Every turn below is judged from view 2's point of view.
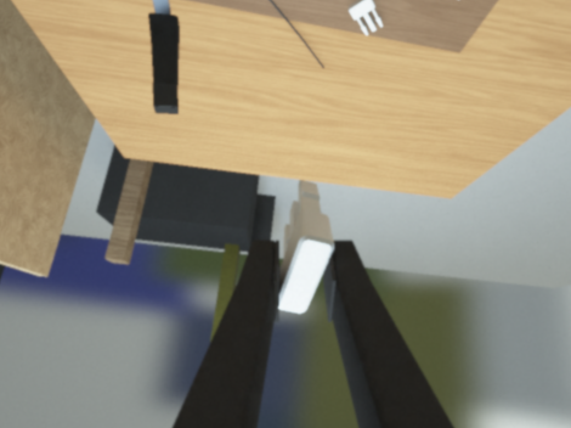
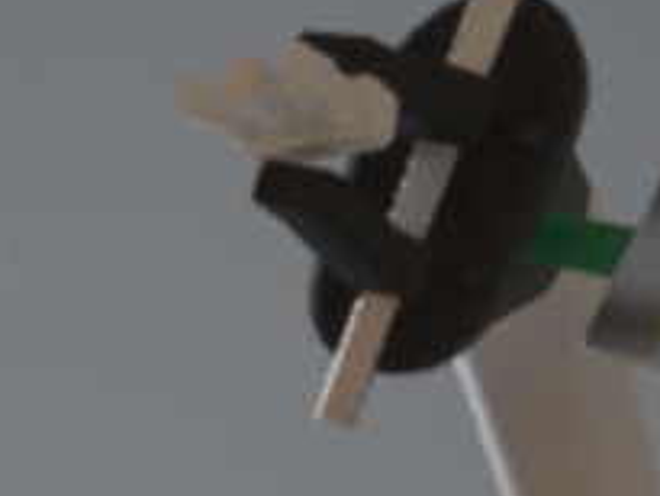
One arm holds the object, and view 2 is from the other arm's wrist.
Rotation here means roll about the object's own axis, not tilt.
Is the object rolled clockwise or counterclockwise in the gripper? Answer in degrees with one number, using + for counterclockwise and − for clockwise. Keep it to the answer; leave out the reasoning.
16
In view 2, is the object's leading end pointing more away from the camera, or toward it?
toward
